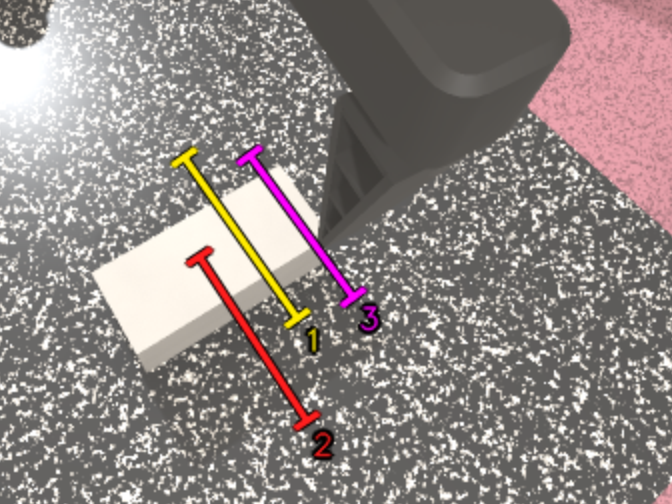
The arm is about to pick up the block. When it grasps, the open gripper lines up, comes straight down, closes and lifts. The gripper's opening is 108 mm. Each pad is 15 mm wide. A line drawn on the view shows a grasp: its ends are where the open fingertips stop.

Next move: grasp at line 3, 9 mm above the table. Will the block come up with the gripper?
Yes.
